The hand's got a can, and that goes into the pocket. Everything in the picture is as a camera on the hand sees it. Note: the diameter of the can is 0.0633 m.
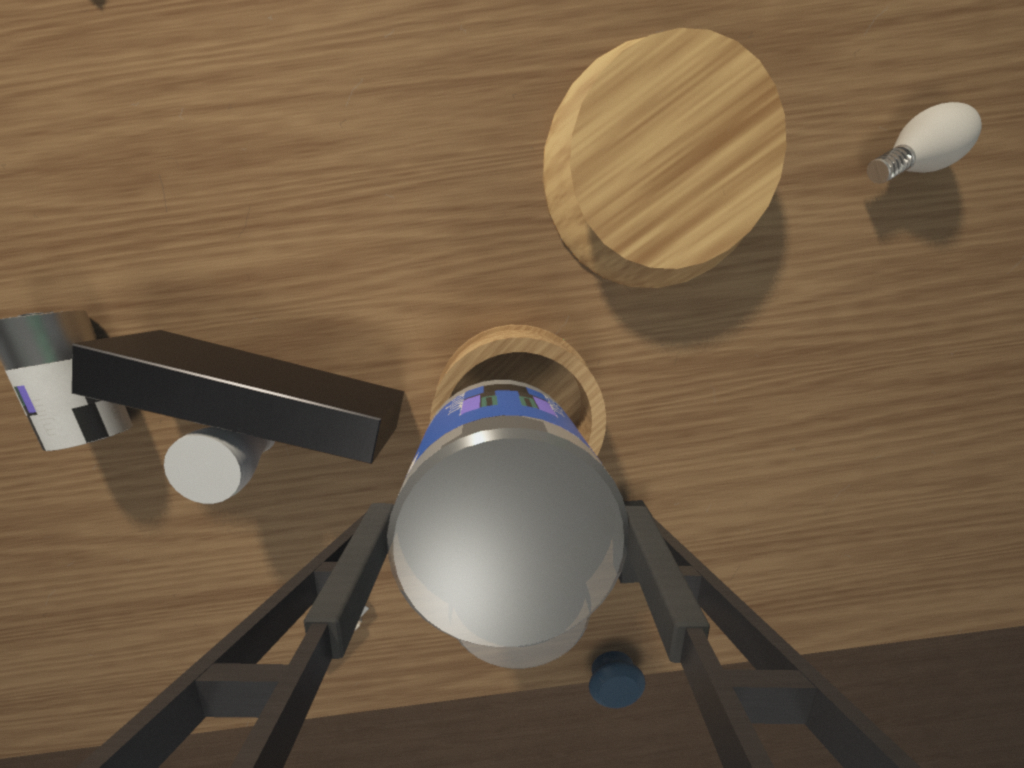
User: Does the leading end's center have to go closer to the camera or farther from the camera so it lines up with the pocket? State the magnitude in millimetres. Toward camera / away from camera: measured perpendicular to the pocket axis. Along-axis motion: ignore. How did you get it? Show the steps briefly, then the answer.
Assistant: Leading end at [500, 454], pocket at [518, 424]
Gap along the axis ≈ 24.6 mm
Pushed straight in, it lands at [500, 432]
Its miss has a component of 6.5 px farther from the camera
Scale that way ≈ 2.0 px/mm
Offset = 6.5 / 2.0 = 3.2 mm
Answer: Closer, 3.2 mm

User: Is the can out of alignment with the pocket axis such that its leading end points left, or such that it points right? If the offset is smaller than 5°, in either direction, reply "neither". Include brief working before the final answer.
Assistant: Leading end at [500, 454]
50 mm back along its center line: [507, 515]
If it were straight, that would be at [500, 523]
The difference has a component of 6.8 px right
At about 3.38 px/mm, that's 6.8 / 3.38 = 2.0 mm
Its rear end leans asin(2.0 / 50) = 2° that way, so its leading end points left
Answer: neither

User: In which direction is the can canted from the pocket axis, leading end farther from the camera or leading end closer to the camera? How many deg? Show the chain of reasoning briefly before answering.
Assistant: If it were straight, the can would be seen about 24° from end-on
It's seen about 21° from end-on
Its rear end leans 24 - 21 = 3° closer to the camera, so its leading end points farther from the camera
Answer: Farther, 3°
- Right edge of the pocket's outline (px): [592, 420]
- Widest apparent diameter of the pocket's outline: 147 px
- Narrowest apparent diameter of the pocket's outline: 139 px
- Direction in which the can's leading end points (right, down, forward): [-0.07, -0.20, 0.98]
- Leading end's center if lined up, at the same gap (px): [521, 445]
